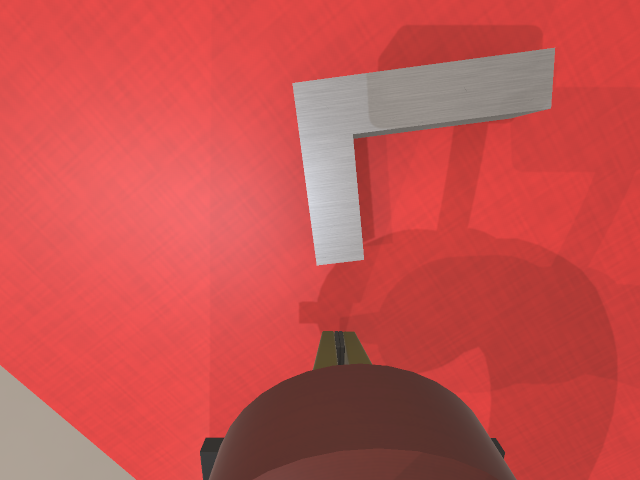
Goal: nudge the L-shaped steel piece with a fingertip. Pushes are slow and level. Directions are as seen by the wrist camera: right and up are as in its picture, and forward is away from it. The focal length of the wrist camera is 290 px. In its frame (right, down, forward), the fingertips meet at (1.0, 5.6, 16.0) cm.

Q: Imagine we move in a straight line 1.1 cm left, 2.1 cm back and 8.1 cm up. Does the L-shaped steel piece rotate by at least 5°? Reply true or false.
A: true

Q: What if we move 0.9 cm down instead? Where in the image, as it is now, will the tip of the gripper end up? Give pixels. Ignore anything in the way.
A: (338, 358)
